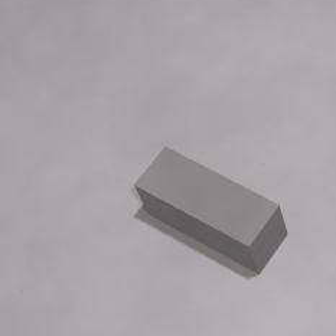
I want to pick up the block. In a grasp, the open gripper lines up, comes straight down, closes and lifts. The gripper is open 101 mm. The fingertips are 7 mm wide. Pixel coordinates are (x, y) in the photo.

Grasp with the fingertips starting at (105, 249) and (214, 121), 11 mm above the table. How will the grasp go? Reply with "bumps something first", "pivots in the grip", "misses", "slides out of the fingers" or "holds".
holds
